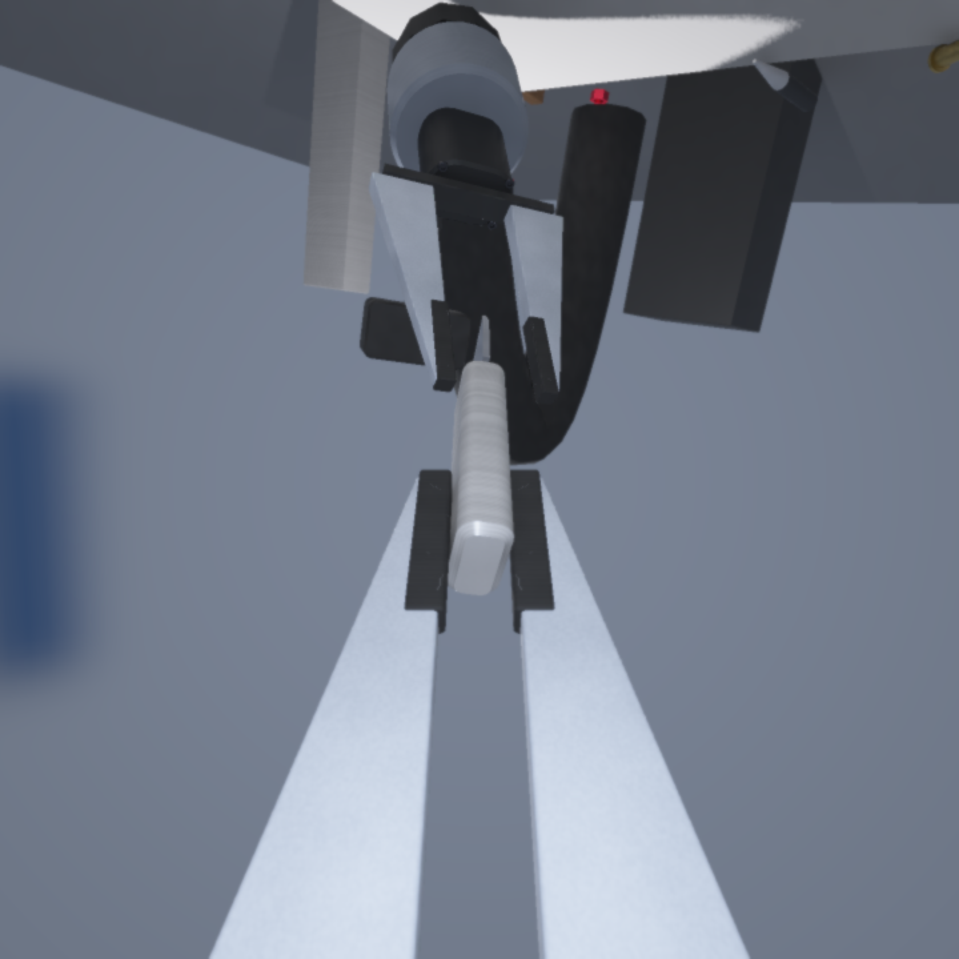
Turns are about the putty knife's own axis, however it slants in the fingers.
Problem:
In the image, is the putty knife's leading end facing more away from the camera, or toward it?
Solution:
away
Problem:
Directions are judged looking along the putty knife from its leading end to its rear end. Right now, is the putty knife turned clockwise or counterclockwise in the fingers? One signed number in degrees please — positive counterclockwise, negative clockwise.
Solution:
10.7
